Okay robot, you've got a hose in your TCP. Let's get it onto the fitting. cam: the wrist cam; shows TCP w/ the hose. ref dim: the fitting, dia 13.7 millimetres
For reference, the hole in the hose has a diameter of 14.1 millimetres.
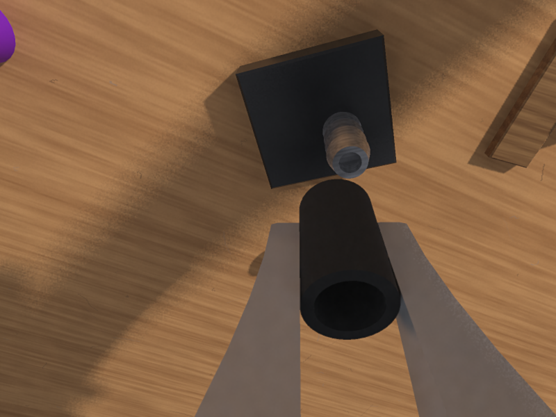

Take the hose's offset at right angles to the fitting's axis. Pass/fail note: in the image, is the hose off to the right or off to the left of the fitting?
Off to the left

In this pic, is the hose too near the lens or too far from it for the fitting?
Too far

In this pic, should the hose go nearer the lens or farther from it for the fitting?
Nearer

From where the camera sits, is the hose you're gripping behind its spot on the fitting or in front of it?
Behind
